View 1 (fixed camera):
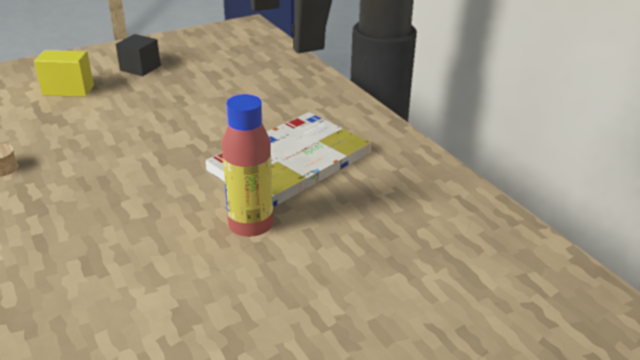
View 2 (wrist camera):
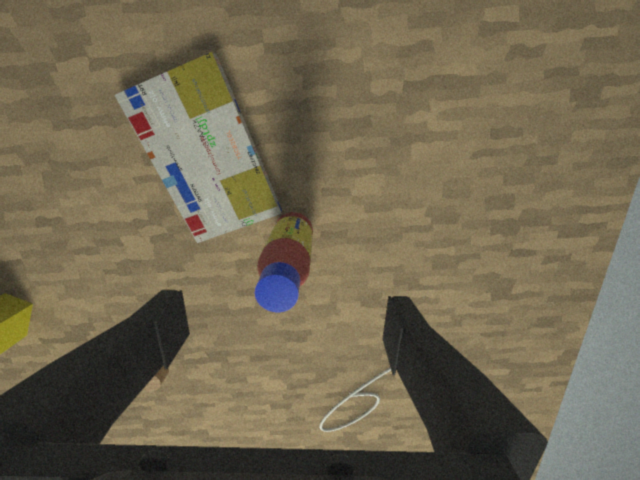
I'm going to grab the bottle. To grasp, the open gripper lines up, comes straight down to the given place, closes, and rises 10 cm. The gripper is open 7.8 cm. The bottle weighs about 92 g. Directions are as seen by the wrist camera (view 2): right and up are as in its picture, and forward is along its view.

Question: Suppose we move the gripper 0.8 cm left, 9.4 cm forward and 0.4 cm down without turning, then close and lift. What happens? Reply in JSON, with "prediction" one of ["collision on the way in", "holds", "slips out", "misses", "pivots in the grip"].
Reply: {"prediction": "holds"}

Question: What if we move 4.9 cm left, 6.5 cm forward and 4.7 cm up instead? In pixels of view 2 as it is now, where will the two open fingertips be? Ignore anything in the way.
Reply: (158, 210) and (282, 214)

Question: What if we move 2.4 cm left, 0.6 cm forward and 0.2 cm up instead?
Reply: (135, 305) and (324, 310)

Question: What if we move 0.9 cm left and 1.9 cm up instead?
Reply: (162, 263) and (361, 269)

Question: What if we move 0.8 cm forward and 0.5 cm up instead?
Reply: (195, 295) and (380, 300)

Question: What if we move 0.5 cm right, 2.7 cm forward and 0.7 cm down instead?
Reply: (223, 311) and (383, 316)

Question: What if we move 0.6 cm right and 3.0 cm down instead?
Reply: (201, 389) and (399, 394)

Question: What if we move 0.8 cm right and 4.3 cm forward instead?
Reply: (238, 292) and (380, 296)

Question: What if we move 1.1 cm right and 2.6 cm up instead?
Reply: (213, 246) and (411, 252)
